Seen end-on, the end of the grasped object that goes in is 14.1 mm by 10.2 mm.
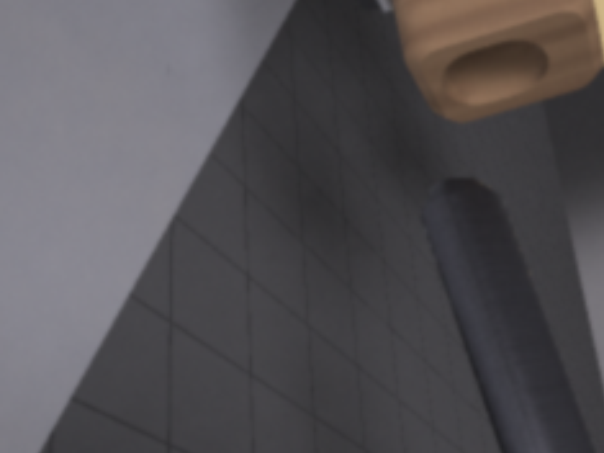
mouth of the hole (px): (495, 73)
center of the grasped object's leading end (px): (454, 188)
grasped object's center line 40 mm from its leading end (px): (536, 416)
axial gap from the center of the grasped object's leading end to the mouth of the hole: 16 mm
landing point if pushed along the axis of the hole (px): (436, 102)

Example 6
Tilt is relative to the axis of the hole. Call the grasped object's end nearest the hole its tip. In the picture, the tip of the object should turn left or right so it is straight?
right

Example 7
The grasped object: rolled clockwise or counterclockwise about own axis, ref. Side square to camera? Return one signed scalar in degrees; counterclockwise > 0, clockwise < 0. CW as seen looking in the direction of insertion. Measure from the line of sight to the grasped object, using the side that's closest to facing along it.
-34.0

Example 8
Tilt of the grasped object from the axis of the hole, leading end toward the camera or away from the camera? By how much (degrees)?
toward, 1.4 degrees

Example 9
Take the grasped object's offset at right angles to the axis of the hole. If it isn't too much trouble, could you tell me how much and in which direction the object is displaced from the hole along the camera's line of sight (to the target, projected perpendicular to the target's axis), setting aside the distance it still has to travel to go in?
4 mm away from the camera

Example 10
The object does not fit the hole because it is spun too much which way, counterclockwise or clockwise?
clockwise

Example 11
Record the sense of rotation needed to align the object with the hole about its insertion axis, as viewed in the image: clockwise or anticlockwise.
anticlockwise
